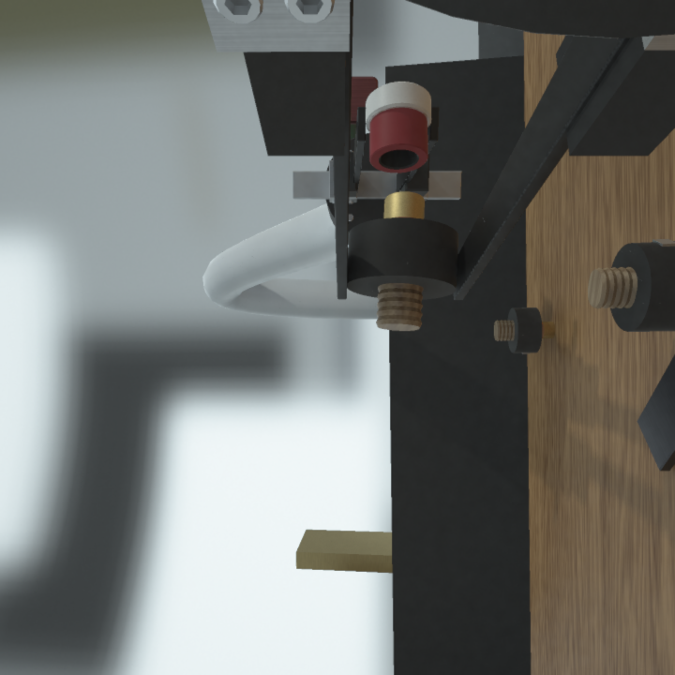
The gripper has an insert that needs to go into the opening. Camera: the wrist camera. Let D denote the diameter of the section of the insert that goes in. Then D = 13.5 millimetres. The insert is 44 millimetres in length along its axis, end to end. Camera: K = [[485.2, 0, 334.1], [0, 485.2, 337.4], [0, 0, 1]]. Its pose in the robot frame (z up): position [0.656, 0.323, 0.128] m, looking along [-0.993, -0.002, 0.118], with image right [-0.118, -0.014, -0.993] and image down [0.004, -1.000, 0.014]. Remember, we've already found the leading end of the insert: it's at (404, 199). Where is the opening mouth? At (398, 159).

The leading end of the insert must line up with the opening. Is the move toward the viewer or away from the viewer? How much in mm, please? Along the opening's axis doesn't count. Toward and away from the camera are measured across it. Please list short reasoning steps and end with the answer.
Leading end at (404, 199), opening at (398, 159)
Gap along the axis ≈ 22.7 mm
Pushed straight in, it lands at (404, 137)
Its miss has a component of 22.0 px toward the viewer
Scale that way ≈ 1.42 px/mm
Offset = 22.0 / 1.42 = 15.5 mm
Answer: away, 15.5 mm
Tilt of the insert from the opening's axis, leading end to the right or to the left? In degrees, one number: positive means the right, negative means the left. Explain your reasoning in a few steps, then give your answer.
Leading end at (404, 199)
30 mm back along its center line: (400, 285)
If it were straight, that would be at (405, 285)
The difference has a component of 5.2 px to the left
At about 3.02 px/mm, that's 5.2 / 3.02 = 1.7 mm
Its back end leans asin(1.7 / 30) = 3° that way, so its leading end points to the right
Answer: 3
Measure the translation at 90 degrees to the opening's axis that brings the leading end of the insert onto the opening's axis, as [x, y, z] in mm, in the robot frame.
[-15.3, -2.2, 1.7]
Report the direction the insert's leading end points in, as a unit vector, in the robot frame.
[-0.13, 0.99, -0.06]
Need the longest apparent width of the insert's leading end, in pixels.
38 px
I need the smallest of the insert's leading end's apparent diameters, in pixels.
15 px
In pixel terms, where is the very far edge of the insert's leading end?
(404, 206)
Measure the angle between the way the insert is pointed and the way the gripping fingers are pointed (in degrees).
99 degrees
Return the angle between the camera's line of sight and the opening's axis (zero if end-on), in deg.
62 degrees
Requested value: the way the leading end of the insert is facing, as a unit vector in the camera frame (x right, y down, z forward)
[0.06, -0.99, 0.11]
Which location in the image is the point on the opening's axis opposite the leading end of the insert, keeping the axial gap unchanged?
(399, 216)
